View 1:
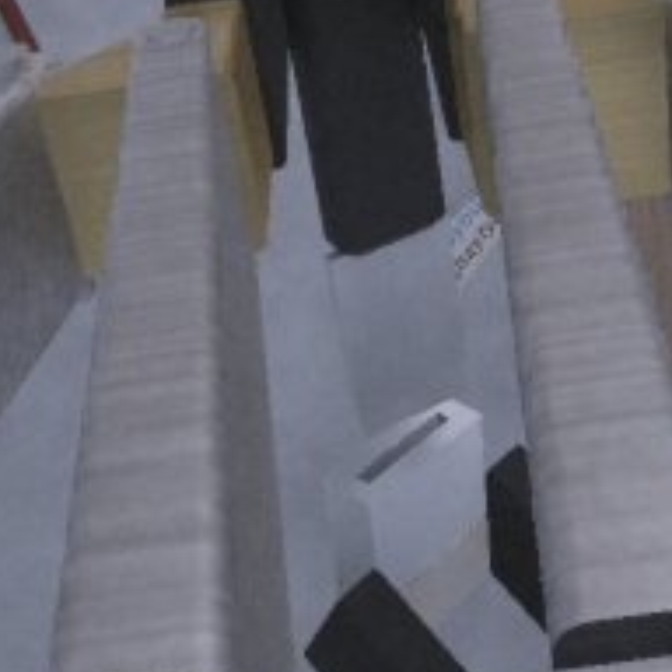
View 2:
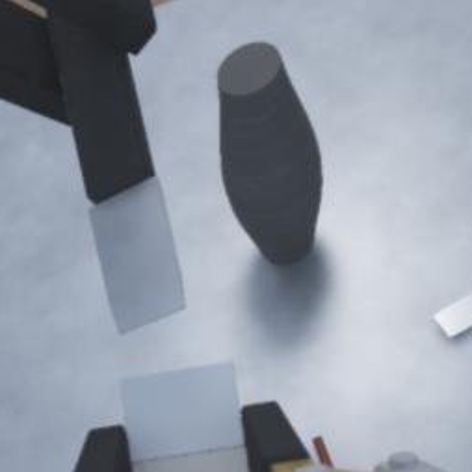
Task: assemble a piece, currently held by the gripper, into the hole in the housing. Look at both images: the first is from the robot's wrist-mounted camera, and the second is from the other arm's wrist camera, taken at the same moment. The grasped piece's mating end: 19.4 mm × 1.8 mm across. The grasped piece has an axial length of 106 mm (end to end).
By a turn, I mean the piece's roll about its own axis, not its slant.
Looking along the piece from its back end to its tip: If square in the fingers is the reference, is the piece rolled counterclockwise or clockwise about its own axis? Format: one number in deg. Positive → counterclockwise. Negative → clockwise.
25

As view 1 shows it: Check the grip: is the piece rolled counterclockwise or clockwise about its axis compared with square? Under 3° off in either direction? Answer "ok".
counterclockwise

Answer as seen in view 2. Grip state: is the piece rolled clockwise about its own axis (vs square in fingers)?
yes
